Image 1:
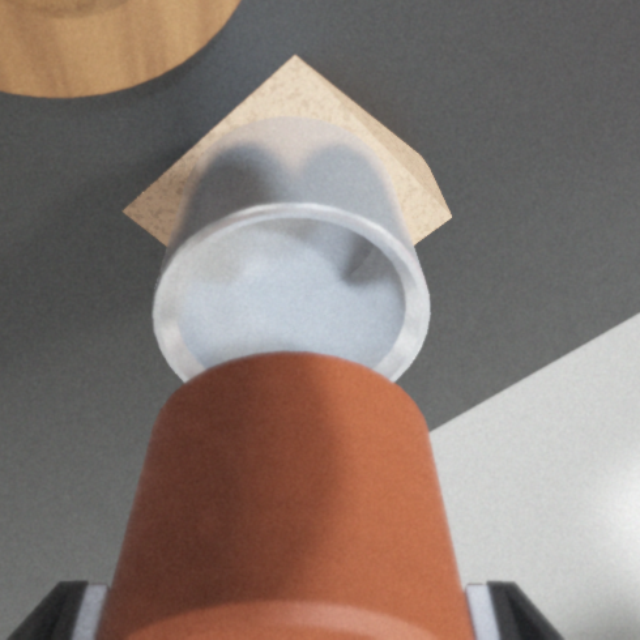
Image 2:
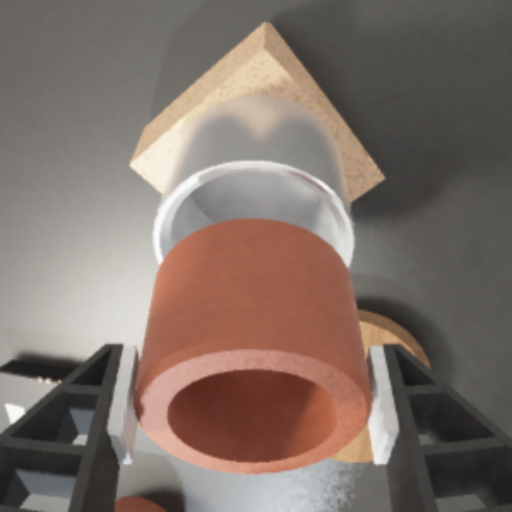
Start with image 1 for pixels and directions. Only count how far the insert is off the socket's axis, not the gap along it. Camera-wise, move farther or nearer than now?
Nearer

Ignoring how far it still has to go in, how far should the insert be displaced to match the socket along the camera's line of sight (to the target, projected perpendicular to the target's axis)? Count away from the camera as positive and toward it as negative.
-4.3 mm

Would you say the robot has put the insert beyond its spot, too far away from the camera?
Yes

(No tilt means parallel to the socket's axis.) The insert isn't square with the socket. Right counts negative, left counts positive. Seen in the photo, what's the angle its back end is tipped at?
2°

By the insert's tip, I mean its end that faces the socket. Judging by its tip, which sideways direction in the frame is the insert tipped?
Right
